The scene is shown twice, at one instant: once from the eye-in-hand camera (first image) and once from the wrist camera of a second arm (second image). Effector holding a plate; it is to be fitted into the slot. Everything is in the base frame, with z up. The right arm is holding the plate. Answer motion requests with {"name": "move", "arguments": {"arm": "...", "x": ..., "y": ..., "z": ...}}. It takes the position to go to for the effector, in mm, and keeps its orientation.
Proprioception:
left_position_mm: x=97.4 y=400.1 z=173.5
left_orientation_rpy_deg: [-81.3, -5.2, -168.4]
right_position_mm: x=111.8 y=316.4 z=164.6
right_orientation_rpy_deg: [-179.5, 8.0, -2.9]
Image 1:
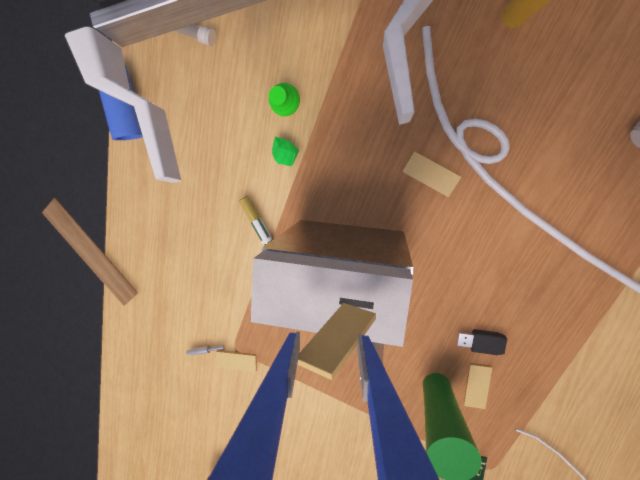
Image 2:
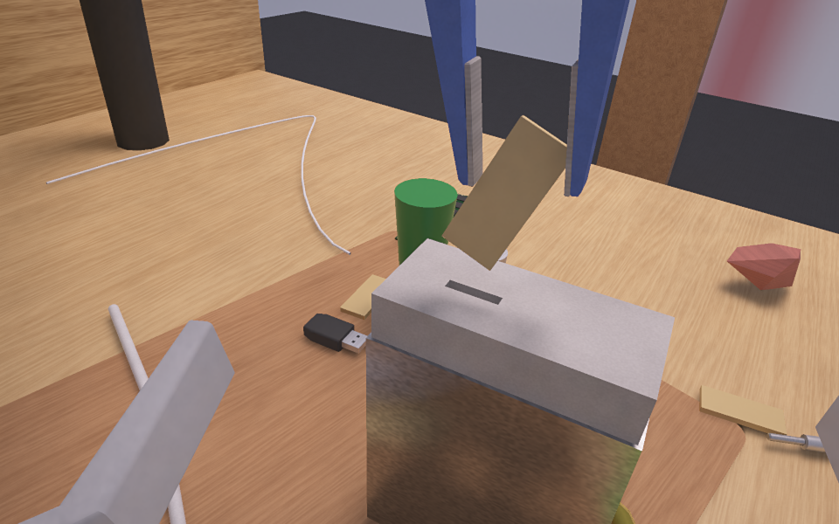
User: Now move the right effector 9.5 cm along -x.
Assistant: {"name": "move", "arguments": {"arm": "right", "x": 16.8, "y": 316.4, "z": 164.6}}
